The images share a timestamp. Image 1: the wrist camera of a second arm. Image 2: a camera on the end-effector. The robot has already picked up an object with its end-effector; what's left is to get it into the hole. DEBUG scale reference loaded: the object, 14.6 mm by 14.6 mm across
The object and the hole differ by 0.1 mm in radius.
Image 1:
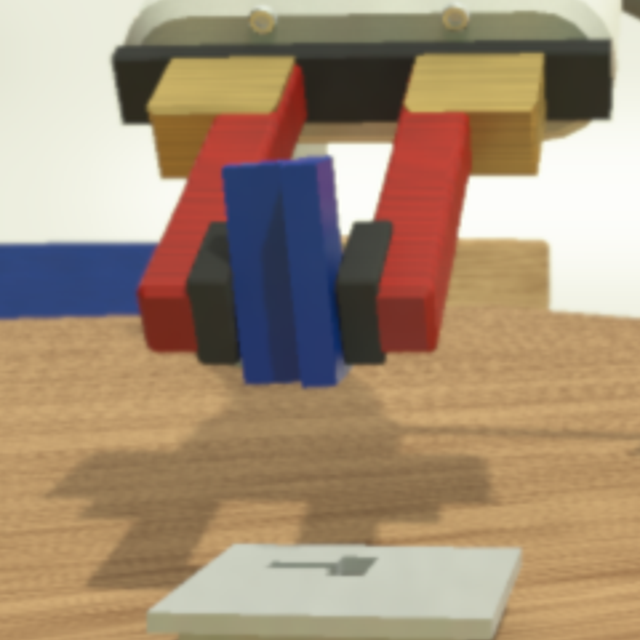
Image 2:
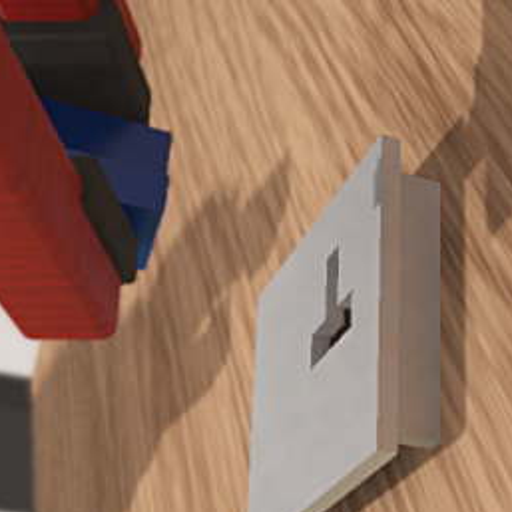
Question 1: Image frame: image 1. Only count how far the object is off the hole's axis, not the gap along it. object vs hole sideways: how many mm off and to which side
3 mm, left

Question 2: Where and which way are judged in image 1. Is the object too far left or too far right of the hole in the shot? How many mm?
Left, 3 mm

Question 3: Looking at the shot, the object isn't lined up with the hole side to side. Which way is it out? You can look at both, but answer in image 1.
Left

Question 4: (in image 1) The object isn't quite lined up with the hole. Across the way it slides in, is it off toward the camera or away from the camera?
away

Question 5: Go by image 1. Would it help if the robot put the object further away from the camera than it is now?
No

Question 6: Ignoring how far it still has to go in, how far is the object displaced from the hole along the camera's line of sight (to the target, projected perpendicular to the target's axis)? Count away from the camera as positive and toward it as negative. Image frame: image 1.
+9 mm

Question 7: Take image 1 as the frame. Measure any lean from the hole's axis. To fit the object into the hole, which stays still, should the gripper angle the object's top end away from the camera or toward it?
Angle the top end 4 degrees away from the camera.

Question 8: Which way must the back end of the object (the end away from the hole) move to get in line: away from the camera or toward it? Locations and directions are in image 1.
Away from the camera

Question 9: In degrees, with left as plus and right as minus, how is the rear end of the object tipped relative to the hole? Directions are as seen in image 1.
+5°

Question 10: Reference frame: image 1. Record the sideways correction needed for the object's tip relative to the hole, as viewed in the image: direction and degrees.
Left, 5°

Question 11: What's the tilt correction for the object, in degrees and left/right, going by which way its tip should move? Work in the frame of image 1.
5° left
